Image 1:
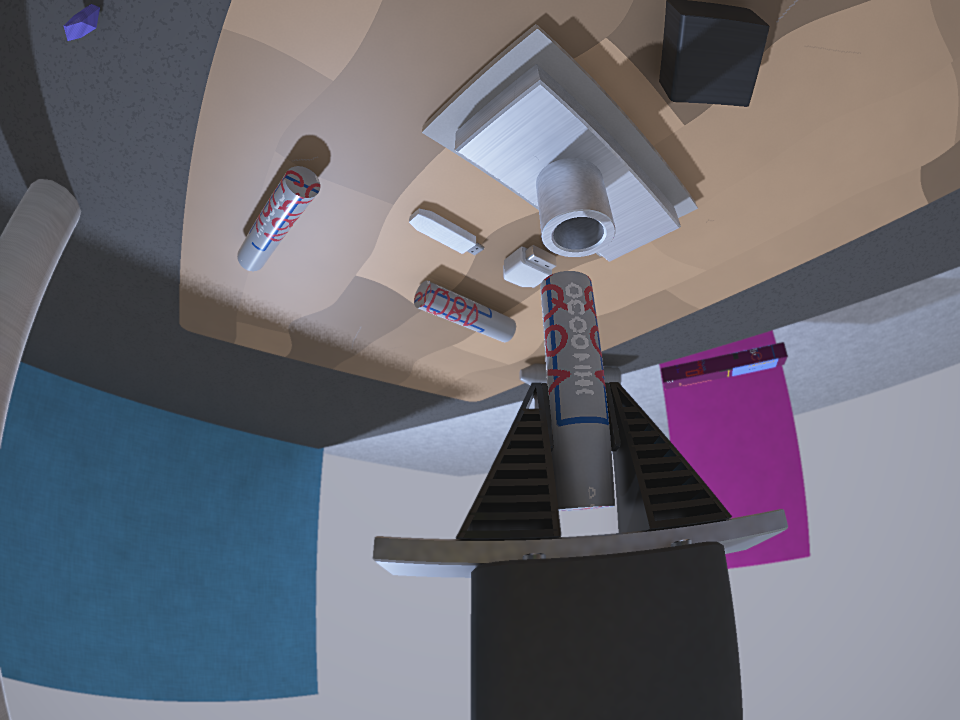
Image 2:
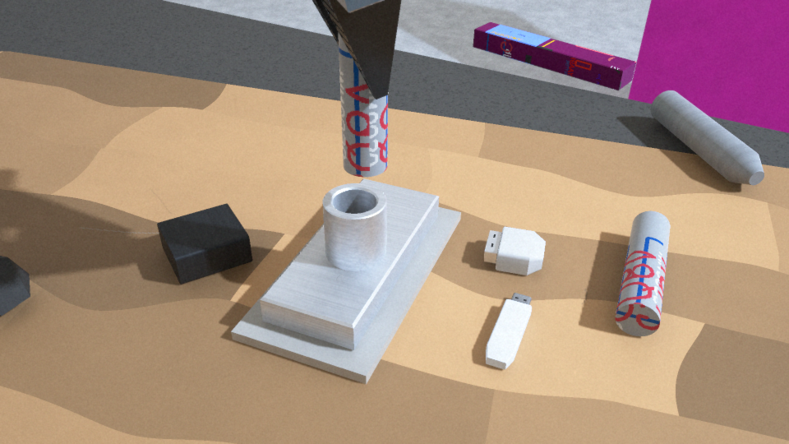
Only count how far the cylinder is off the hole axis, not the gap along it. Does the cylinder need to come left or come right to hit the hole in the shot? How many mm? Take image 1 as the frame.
Right, 7 mm

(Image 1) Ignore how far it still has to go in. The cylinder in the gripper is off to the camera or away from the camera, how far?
Away from the camera, 1 mm.

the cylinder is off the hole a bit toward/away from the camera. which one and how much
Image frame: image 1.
away, 1 mm

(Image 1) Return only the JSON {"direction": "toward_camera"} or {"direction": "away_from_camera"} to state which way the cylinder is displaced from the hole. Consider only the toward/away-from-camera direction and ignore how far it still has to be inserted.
{"direction": "away_from_camera"}
